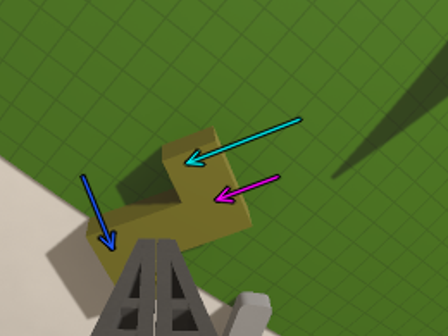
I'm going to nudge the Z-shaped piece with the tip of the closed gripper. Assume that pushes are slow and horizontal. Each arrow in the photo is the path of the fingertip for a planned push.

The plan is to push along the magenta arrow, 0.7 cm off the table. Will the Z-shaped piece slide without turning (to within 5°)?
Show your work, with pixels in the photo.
The push goes from [277, 176] to [217, 199].
In the photo, it goes mostly left.
The center of mass is at [168, 223].
The push's line passes through the center of mass.
Pushing left, through the center of mass, slides it with almost no turn.
Answer: Yes
